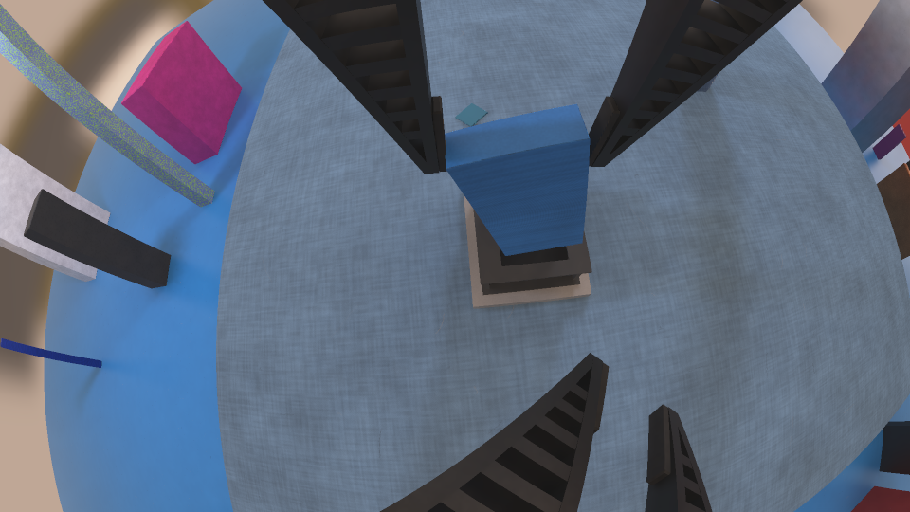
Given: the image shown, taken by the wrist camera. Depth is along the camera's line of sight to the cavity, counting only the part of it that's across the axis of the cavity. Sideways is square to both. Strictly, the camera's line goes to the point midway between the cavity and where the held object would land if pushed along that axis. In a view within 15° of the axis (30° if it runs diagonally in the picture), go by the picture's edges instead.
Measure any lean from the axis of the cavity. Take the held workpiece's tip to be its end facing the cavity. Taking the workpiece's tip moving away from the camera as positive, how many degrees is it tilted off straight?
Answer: 5°
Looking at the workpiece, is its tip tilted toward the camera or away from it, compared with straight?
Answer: away
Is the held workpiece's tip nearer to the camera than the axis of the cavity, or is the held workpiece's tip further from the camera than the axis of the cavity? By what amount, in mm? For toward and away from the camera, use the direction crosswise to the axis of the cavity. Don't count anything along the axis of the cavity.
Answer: nearer, 3.7 mm
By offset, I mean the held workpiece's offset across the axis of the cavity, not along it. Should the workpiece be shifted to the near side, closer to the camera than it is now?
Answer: No
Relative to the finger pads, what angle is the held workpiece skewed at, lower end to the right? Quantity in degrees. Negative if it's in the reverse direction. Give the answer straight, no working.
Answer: 17
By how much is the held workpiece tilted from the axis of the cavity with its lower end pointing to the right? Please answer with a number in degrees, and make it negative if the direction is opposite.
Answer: 10
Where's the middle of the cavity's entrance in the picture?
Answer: (534, 251)
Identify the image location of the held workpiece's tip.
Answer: (541, 237)
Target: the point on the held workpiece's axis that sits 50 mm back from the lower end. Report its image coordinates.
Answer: (530, 192)
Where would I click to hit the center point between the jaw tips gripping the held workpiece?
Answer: (517, 159)
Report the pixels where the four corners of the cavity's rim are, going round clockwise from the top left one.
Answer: (499, 243), (565, 237), (569, 259), (501, 266)
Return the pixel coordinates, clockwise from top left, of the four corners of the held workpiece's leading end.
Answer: (502, 233), (577, 219), (582, 243), (505, 256)
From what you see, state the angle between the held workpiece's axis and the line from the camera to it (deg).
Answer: 20°
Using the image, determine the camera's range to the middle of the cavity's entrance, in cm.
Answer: 19.9 cm
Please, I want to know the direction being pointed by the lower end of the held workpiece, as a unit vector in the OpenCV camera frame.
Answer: [0.32, 0.27, 0.91]
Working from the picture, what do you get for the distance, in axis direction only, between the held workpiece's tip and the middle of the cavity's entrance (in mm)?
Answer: 32.8 mm
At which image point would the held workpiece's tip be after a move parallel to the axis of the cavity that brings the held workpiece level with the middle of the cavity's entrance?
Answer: (535, 257)
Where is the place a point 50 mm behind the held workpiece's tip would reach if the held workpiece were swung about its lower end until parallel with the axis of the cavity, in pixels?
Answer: (557, 188)
